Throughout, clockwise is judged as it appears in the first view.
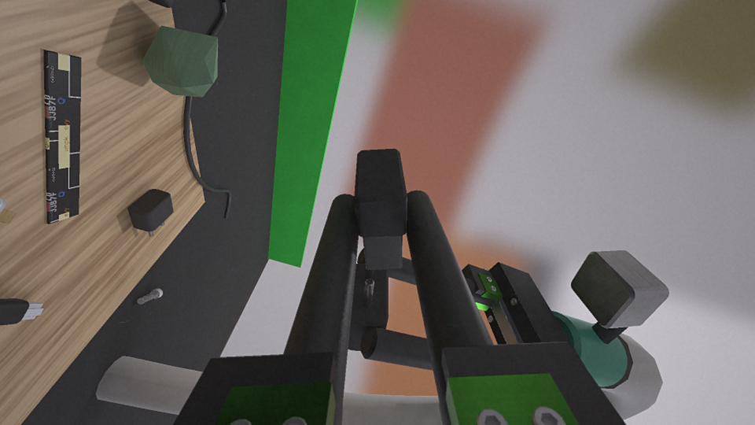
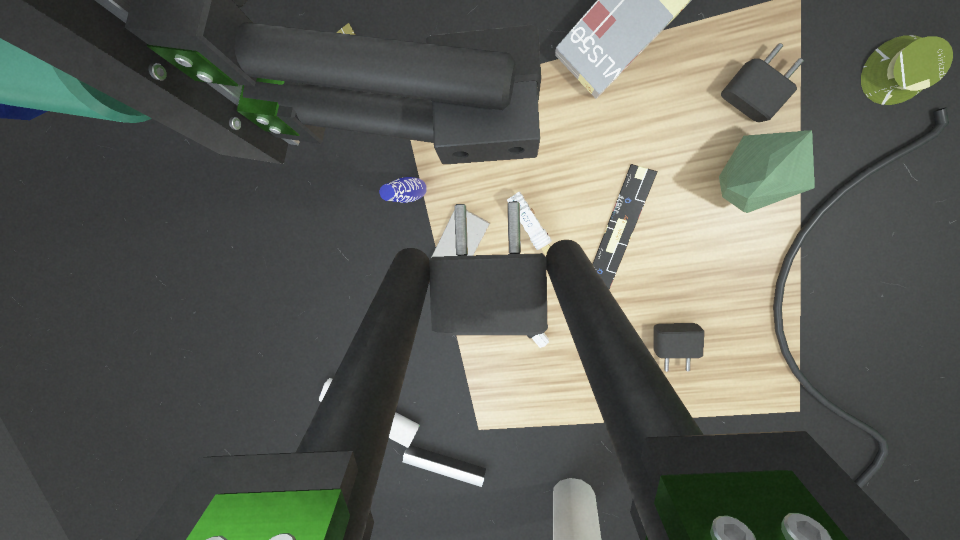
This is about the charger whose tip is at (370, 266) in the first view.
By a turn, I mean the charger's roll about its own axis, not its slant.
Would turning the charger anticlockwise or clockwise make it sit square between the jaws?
anticlockwise
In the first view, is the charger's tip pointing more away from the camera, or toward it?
toward
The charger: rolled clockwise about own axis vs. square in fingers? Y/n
yes
